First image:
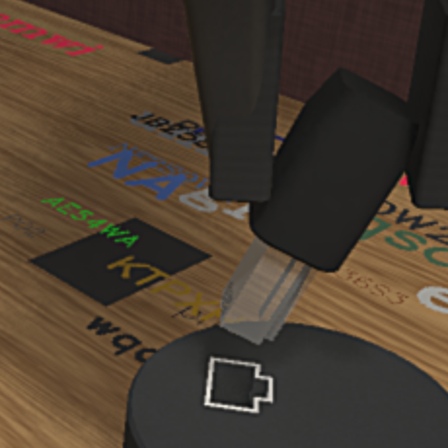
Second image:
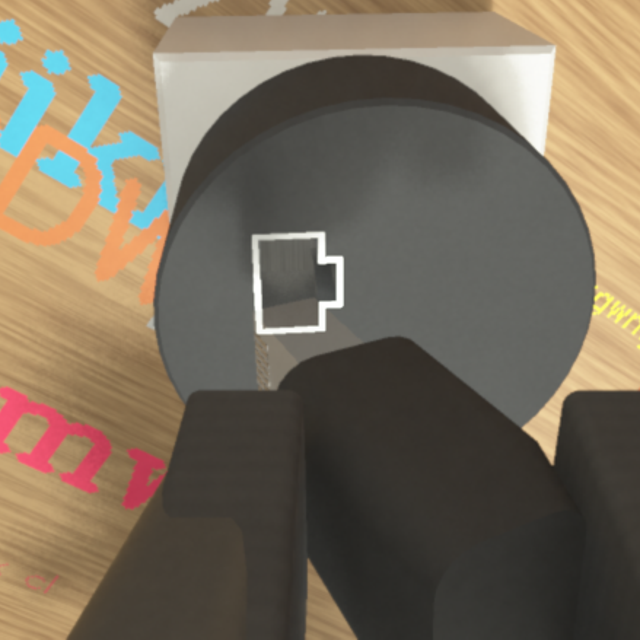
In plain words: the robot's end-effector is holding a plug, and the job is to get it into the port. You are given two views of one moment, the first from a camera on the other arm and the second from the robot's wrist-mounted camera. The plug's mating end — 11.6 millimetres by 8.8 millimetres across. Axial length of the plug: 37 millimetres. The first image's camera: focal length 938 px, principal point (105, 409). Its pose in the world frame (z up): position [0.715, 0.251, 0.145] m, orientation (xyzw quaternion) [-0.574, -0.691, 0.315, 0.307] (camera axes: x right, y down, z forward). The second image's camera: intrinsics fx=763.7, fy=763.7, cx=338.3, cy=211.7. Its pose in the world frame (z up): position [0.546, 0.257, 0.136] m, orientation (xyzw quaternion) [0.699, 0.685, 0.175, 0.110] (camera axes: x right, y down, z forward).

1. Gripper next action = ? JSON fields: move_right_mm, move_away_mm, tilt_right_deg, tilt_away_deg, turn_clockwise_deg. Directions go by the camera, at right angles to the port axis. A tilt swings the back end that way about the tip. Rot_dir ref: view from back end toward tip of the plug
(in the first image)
{"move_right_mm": 0.8, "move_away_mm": 1.2, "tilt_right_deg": -20, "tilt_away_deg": -7, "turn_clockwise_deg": 0}
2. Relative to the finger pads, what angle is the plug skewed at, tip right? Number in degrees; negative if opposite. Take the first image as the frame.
-26
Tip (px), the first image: (239, 319)
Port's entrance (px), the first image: (233, 384)
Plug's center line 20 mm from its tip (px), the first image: (309, 207)
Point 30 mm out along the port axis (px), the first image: (264, 214)
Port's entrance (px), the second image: (289, 284)
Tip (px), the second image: (285, 354)
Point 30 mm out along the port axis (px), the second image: (302, 459)
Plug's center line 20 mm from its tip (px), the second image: (378, 461)
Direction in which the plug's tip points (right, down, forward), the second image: [-0.44, -0.27, 0.86]
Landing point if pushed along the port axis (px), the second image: (282, 292)
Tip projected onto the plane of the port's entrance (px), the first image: (227, 387)
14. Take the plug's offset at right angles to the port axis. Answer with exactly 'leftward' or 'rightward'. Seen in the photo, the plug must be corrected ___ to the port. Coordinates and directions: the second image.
rightward
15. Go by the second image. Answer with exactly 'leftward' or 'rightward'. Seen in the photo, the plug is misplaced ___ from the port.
leftward
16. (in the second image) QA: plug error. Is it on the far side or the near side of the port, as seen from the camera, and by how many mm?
Far side, 1.1 mm
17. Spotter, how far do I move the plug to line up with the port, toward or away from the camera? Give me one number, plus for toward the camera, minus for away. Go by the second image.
+1.1 mm
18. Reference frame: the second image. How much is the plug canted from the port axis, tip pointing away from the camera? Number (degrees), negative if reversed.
5
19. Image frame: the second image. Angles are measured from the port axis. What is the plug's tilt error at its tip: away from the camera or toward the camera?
The tip is off by 5° away from the camera.
